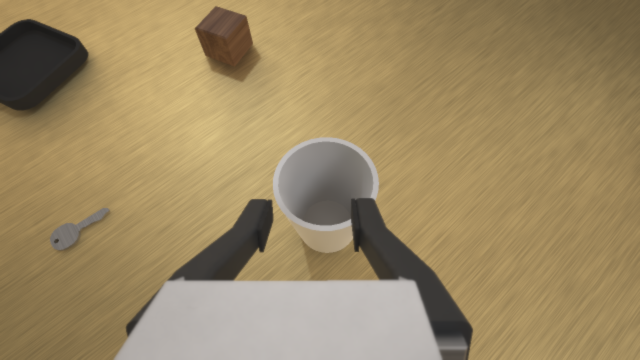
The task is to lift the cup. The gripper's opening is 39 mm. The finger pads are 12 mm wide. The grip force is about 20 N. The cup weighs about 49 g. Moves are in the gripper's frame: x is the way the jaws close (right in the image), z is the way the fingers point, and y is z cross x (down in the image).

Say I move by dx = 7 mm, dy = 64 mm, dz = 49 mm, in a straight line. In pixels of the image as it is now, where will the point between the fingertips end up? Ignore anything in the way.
[328, 260]

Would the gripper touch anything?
No.
